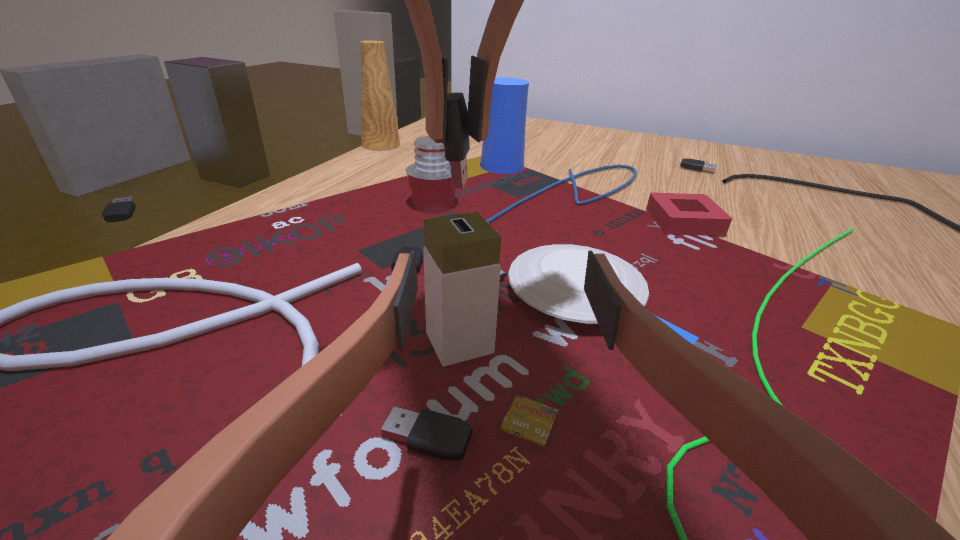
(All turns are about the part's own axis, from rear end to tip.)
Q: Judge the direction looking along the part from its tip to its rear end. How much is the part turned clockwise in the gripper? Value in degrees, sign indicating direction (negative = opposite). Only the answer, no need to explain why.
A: -32
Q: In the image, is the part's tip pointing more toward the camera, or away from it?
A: away
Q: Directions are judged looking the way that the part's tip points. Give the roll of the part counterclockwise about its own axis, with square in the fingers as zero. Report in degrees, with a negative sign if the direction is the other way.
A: -32
